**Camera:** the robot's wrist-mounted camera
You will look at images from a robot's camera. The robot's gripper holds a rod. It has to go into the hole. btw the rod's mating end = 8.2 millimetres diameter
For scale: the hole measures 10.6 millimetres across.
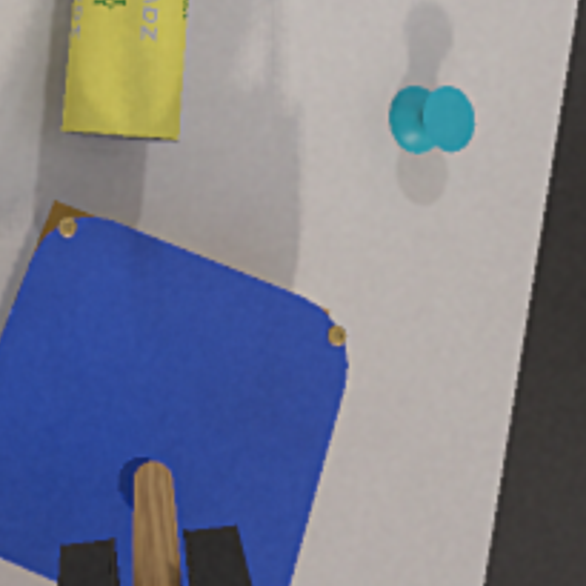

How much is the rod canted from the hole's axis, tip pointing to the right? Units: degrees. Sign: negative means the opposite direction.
3.9
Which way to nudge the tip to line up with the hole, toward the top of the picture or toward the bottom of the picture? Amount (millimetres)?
4 mm down
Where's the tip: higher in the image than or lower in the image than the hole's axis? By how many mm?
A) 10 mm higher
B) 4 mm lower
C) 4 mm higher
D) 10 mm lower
C
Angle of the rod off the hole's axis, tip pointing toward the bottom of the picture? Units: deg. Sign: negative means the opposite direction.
-11.3
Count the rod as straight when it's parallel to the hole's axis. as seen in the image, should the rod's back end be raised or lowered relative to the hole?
it should be raised.
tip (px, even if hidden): (153, 480)
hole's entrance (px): (141, 483)
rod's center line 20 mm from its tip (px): (155, 525)
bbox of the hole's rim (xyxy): [118, 457, 164, 509]
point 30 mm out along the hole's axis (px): (152, 515)
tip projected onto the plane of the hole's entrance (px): (146, 463)
